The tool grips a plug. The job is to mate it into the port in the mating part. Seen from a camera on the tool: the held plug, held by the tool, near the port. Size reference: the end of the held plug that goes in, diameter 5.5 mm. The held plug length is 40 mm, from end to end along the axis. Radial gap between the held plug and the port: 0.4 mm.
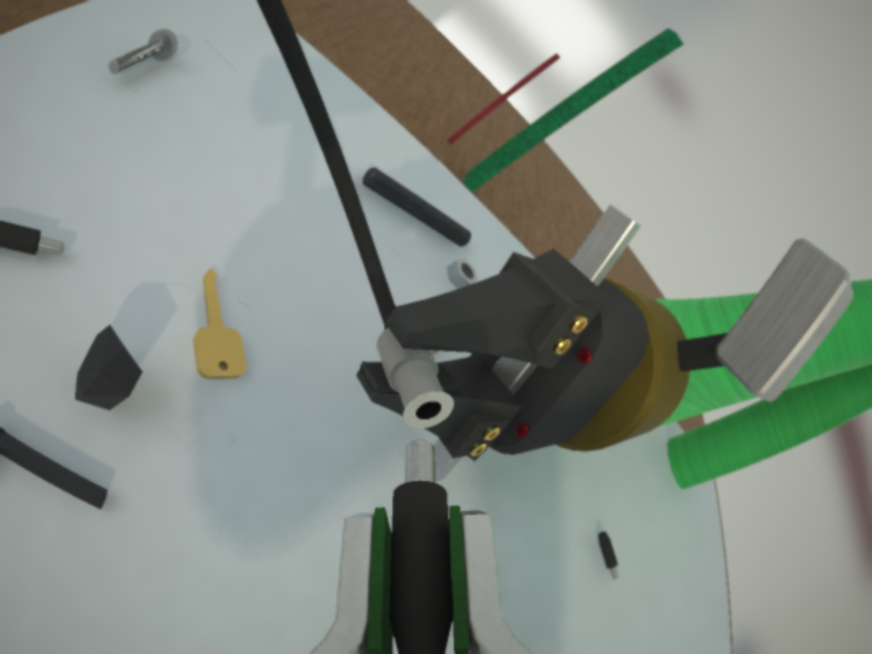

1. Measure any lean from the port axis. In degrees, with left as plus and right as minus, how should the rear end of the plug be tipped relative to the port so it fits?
-16.4°

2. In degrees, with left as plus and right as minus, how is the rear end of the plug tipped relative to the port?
+16.4°

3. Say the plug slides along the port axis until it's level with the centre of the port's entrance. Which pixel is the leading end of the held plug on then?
(398, 389)

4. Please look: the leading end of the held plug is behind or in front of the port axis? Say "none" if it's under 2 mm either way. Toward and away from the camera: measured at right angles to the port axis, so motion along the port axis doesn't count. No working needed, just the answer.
in front

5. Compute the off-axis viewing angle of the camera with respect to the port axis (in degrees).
51.5

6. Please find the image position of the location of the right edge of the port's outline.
(441, 405)

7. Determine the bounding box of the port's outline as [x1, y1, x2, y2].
[415, 400, 441, 419]

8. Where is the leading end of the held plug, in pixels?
(419, 445)

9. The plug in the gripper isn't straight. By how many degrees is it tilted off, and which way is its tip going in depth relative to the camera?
4.6°, tip away from the camera

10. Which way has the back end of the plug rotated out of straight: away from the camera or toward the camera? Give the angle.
Toward the camera, 4.6°

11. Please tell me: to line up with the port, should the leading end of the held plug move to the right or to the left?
right

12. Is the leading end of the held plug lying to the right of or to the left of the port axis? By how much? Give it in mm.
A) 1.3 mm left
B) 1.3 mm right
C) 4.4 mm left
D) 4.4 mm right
C

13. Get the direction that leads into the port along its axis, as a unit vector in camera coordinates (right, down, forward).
[-0.32, -0.60, 0.74]

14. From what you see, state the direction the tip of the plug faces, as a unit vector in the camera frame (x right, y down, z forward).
[-0.03, -0.62, 0.78]

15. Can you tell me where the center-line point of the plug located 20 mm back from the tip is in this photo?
(420, 541)

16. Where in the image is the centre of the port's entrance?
(428, 410)

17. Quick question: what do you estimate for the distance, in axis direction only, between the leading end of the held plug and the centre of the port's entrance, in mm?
15.2

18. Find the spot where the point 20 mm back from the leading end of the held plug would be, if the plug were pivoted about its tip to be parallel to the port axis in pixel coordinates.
(456, 536)

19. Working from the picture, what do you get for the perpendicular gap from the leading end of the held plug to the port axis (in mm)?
11.1
